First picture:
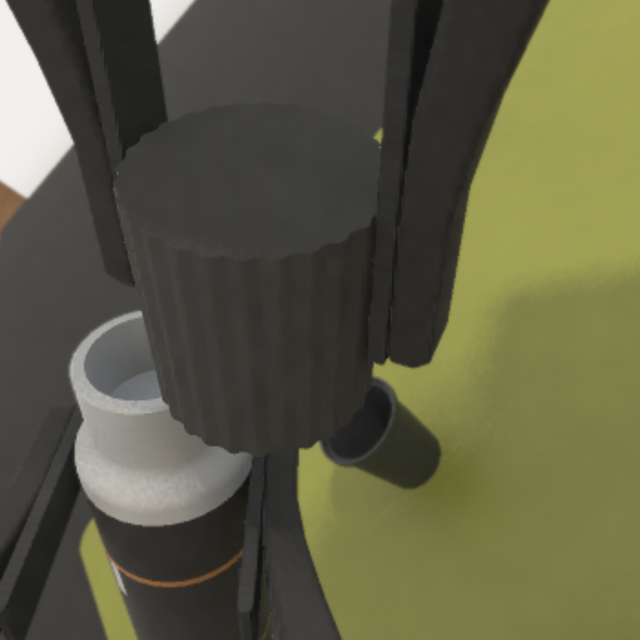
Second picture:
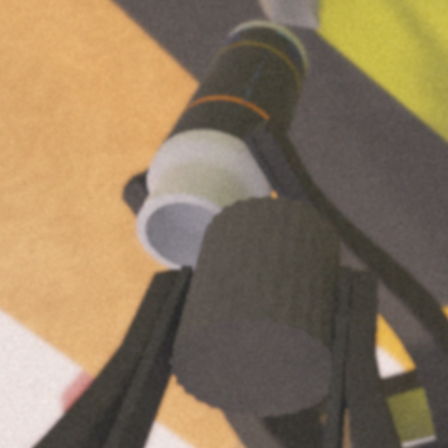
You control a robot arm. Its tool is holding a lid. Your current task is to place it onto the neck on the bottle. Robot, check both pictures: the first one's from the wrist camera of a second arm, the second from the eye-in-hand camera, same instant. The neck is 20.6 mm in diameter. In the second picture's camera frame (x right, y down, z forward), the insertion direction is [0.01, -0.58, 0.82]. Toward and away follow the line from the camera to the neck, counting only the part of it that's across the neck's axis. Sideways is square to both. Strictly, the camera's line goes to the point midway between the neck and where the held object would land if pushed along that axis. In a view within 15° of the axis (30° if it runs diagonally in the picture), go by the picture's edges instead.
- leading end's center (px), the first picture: [266, 366]
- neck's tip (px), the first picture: [148, 354]
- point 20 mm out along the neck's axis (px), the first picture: [121, 226]
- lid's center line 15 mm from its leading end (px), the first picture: [261, 273]
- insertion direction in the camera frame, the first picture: [0.00, 0.77, 0.64]
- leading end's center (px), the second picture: [273, 247]
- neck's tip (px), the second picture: [188, 236]
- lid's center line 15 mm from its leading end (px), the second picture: [264, 308]
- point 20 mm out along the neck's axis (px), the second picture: [156, 310]
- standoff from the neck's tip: 4.1 mm
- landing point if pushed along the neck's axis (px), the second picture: [276, 234]
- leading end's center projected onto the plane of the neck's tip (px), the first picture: [268, 389]
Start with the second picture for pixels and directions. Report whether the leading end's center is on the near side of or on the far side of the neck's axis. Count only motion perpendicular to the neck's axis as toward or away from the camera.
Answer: near side
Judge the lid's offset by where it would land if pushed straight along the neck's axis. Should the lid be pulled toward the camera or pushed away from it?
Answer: pushed
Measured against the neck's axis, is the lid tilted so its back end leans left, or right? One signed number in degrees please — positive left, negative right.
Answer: -5
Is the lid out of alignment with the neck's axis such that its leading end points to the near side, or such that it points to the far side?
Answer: near side
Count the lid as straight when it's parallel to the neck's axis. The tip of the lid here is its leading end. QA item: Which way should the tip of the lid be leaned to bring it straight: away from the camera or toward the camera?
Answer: The tip should be leaned 3° away from the camera.
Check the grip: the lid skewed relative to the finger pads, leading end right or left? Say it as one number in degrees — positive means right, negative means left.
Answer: -3
